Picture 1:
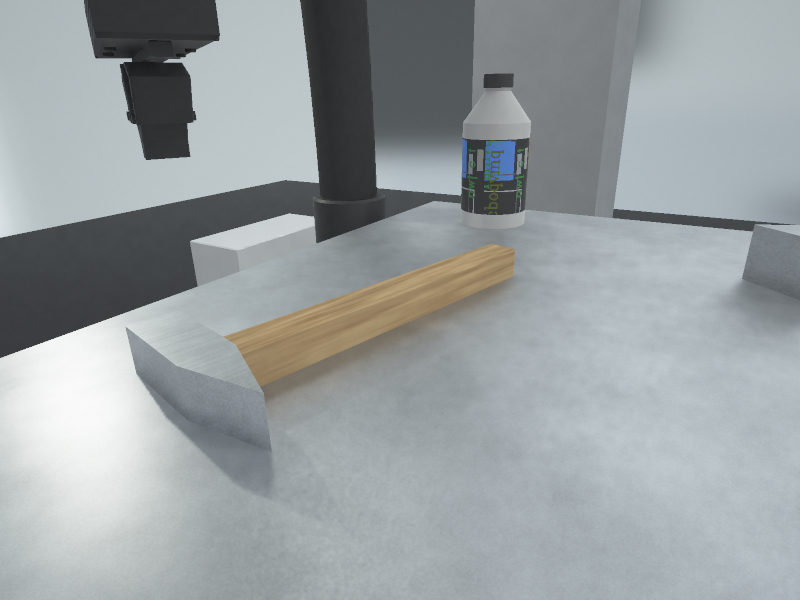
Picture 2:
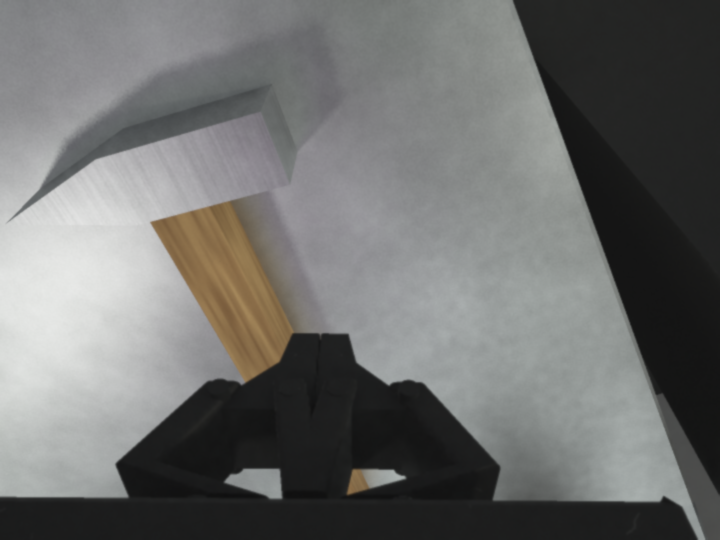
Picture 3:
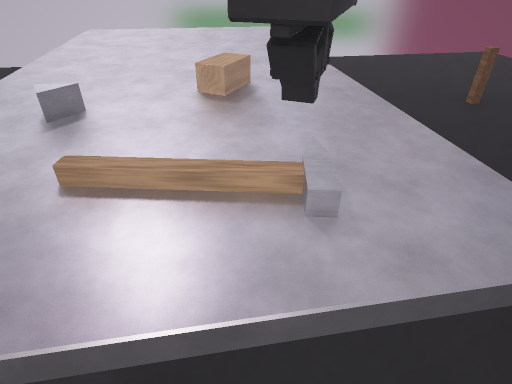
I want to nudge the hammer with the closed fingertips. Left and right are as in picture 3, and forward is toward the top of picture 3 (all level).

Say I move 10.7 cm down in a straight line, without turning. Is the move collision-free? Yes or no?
No
